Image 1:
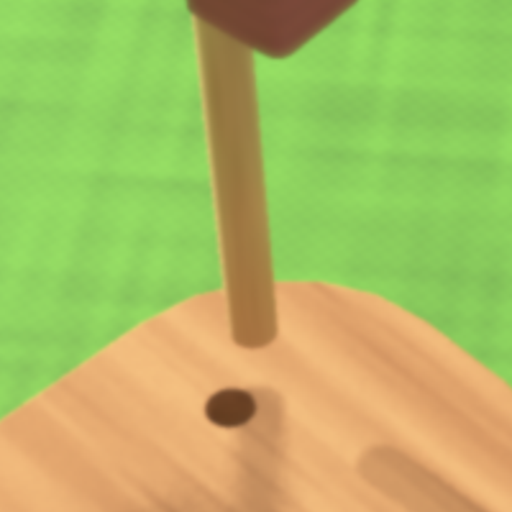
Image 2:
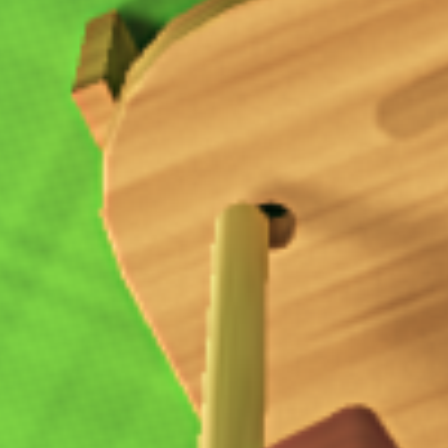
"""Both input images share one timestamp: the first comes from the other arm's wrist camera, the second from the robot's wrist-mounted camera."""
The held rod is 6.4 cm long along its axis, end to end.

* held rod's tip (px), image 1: [253, 330]
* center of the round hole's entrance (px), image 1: [230, 407]
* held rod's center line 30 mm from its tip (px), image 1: [226, 68]
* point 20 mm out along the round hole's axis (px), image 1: [207, 251]
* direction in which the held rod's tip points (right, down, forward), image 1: [-0.03, 0.65, 0.76]
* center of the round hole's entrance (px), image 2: [270, 227]
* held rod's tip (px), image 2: [241, 226]
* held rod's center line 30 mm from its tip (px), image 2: [233, 425]
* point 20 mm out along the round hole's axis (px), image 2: [271, 349]
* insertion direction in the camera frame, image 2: [0.00, -0.32, 0.95]
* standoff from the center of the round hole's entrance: 6.5 mm
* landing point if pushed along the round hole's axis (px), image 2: [242, 190]
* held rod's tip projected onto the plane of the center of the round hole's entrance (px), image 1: [259, 378]
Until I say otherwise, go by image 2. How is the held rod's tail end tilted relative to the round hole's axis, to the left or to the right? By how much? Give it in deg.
left, 1°
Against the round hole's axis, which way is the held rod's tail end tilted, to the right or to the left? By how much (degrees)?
left, 1°
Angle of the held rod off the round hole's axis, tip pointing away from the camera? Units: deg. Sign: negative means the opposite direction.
+1
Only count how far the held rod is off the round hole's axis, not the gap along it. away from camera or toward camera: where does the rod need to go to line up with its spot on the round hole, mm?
away from camera, 3.4 mm
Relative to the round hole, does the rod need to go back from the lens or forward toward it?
Back from the lens, 3.4 mm.
